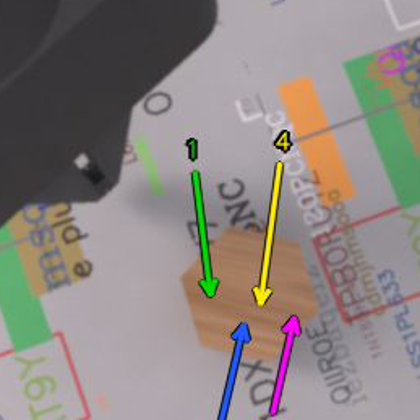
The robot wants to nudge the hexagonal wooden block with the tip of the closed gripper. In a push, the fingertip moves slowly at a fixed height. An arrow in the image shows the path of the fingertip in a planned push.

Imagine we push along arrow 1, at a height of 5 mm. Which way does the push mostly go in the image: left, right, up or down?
down

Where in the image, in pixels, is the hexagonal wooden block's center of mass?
(249, 295)

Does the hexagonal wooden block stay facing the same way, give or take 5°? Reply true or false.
false
